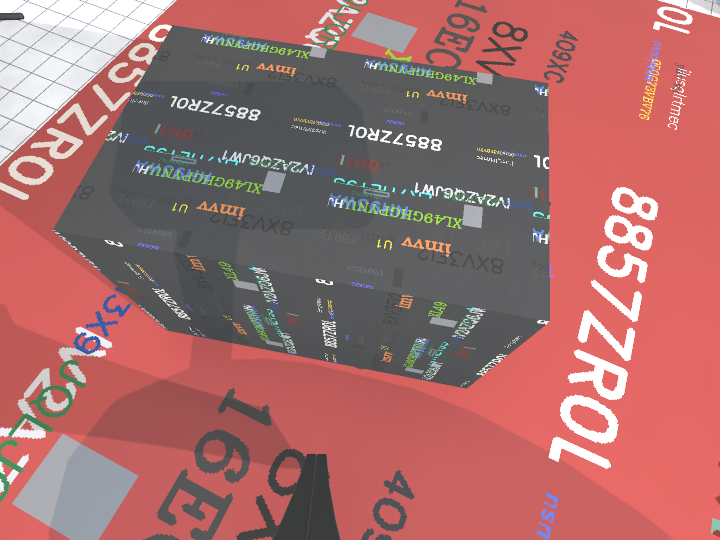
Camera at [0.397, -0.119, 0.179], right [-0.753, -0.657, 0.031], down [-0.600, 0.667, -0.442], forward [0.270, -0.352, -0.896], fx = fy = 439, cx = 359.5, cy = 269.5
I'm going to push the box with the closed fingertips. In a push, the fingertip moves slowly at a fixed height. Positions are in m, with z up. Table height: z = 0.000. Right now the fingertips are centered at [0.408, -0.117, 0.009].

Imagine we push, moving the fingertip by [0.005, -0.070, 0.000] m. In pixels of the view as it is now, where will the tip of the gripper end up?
[424, 319]

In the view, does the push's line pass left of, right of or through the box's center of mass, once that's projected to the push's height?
Right of it

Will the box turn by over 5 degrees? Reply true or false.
true
